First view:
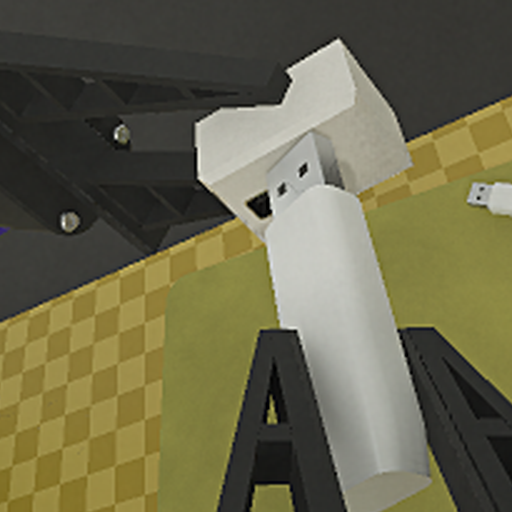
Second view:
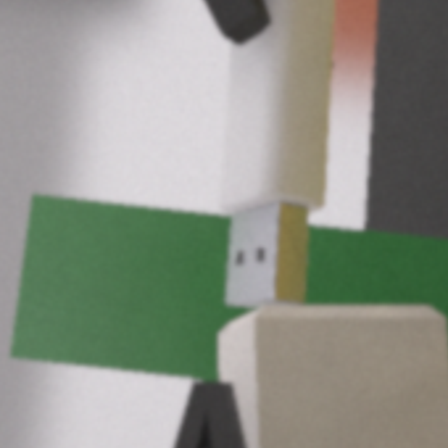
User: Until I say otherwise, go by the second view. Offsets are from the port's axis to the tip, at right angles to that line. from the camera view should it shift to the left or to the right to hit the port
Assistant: to the right

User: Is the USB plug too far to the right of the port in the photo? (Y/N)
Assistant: N

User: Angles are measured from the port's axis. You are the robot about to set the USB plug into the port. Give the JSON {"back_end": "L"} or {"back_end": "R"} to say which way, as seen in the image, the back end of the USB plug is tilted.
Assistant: {"back_end": "R"}

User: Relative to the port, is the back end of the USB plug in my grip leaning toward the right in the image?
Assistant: Yes

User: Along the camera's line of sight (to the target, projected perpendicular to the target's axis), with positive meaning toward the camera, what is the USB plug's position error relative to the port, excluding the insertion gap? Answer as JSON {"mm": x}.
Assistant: {"mm": -5}

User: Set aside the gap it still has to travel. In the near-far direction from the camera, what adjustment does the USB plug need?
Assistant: Move it nearer the camera.
